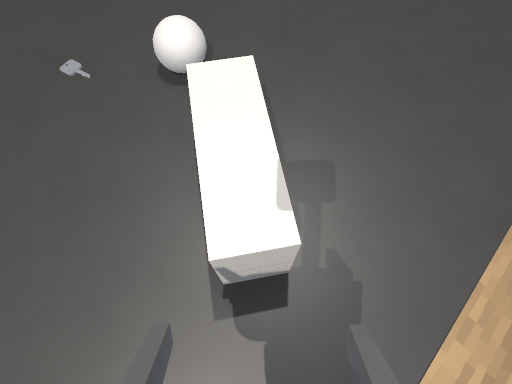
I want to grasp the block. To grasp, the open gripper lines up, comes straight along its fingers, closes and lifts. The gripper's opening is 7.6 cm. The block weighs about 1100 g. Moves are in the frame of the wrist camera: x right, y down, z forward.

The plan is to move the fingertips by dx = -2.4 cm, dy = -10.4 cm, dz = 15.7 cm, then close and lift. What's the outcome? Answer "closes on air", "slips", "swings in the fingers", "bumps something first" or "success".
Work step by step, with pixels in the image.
Open fingertips: (192, 147) and (272, 147)
Their height above the table: 6.5 cm
Way in: a finger hits the block at (275, 177).
Answer: bumps something first
